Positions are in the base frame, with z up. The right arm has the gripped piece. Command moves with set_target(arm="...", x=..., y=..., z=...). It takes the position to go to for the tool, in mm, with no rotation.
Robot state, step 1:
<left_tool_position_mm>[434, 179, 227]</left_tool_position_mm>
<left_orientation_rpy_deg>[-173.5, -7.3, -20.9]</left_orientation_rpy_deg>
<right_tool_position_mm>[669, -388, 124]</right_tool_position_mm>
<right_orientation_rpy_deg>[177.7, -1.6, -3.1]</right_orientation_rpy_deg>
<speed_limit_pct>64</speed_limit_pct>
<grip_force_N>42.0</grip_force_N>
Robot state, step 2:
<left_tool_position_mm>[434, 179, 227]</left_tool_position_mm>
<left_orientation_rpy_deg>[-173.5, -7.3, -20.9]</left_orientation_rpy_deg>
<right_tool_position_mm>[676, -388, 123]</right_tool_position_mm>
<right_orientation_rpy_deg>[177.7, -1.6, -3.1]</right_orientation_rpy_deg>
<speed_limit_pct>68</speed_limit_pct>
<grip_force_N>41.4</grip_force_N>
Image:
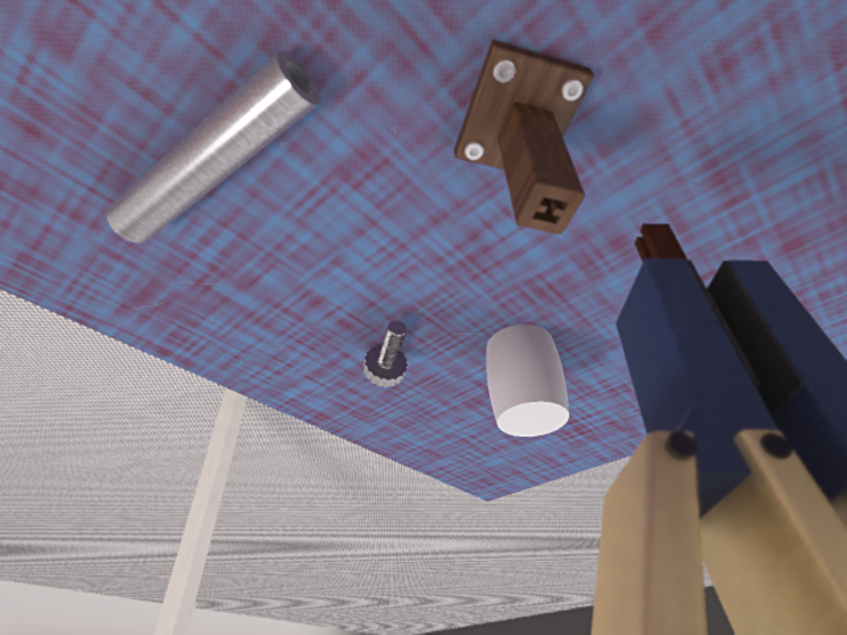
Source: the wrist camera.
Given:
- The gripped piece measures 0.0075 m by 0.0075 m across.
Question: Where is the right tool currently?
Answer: [676, -388, 123]
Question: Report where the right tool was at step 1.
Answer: [669, -388, 124]
